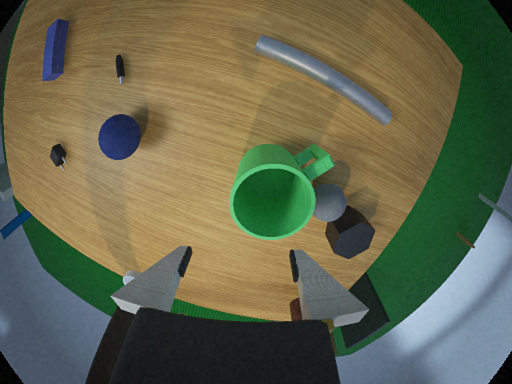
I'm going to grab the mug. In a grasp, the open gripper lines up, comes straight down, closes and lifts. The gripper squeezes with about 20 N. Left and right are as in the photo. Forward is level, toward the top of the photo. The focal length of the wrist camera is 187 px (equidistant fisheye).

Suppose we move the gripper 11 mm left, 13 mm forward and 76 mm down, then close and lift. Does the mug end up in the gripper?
Yes.

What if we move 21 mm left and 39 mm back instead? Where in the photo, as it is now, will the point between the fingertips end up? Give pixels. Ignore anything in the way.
(215, 286)

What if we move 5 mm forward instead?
(239, 246)

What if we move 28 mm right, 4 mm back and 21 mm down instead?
(279, 236)

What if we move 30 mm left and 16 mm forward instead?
(190, 230)

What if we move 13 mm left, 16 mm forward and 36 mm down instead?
(226, 203)

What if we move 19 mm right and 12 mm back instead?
(268, 265)

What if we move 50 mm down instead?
(244, 211)

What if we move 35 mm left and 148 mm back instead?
(218, 334)
